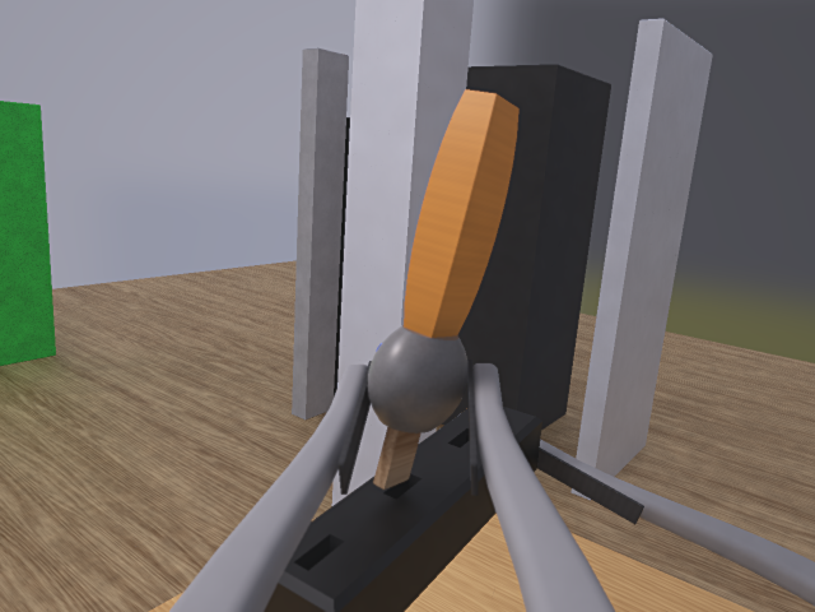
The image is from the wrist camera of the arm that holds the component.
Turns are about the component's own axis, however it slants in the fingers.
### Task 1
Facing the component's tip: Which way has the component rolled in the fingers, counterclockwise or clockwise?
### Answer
counterclockwise

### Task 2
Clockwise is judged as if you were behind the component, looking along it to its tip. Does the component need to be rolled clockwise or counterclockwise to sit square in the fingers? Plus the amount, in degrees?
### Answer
30° counterclockwise

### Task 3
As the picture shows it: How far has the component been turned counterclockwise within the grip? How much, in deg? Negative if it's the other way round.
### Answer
-30

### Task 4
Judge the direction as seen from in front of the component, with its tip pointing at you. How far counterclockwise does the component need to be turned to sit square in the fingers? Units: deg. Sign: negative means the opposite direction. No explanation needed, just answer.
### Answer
-30
